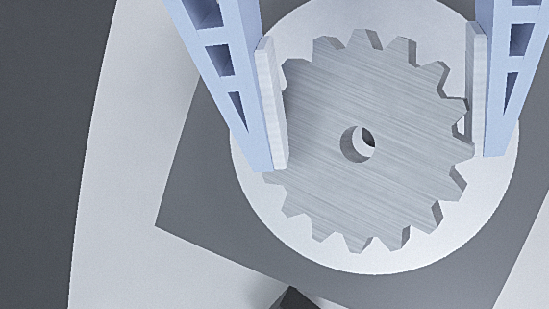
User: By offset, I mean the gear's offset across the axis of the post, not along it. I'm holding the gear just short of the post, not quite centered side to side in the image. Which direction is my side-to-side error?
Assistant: Leftward.
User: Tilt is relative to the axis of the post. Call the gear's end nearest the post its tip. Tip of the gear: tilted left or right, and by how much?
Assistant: Right by 14°
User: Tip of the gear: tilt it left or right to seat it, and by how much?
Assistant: Left by 14°
